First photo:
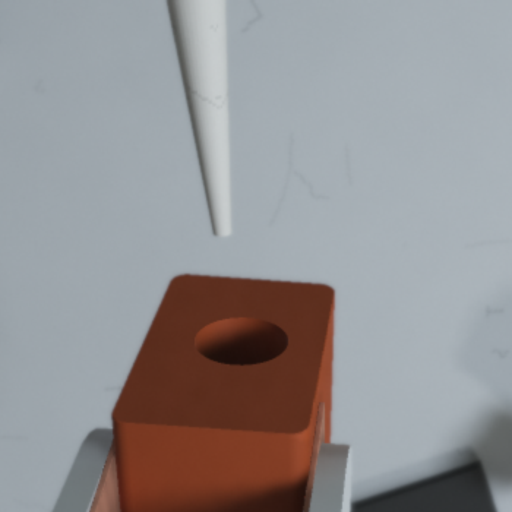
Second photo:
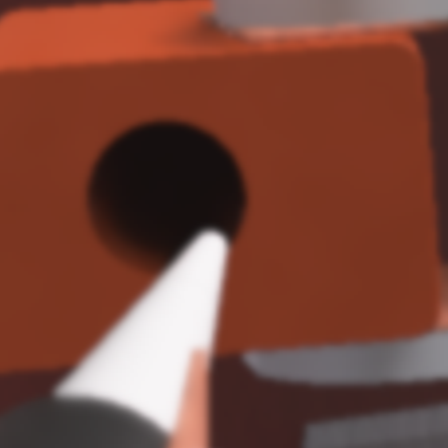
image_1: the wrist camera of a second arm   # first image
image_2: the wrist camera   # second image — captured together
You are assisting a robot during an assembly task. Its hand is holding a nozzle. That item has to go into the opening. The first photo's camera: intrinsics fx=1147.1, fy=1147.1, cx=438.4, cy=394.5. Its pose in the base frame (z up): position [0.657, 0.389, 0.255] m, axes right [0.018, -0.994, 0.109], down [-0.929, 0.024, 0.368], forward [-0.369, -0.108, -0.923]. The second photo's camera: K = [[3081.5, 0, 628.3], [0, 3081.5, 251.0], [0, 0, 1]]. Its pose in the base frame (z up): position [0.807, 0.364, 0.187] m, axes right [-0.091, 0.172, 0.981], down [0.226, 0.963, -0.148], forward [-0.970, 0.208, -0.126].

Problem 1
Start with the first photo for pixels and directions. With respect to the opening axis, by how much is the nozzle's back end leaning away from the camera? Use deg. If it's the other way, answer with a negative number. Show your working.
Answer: If it were straight, the nozzle would be seen about 64° from end-on
It's seen about 72° from end-on
Its back end leans 72 - 64 = 8° away from the camera, so its tip points toward the camera
So: +8
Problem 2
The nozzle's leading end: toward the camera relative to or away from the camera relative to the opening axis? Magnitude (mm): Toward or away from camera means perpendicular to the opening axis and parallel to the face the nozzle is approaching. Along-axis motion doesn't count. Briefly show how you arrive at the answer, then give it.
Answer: Tip at [222, 233], opening at [241, 340]
Gap along the axis ≈ 14.4 mm
Pushed straight in, it lands at [226, 354]
Its miss has a component of 13.2 px toward the camera
Scale that way ≈ 4.71 px/mm
Offset = 13.2 / 4.71 = 2.8 mm
So: toward, 2.8 mm
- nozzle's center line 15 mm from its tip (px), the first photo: [205, 84]
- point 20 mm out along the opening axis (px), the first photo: [238, 171]
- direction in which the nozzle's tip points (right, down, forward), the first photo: [0.02, 0.89, 0.46]
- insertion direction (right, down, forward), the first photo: [-0.08, 0.83, 0.55]
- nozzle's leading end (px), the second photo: [210, 248]
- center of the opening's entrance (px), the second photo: [166, 198]
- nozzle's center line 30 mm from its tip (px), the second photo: [136, 399]
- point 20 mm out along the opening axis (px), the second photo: [153, 246]
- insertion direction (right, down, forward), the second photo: [-0.11, -0.16, 0.98]
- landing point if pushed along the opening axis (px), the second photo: [215, 213]
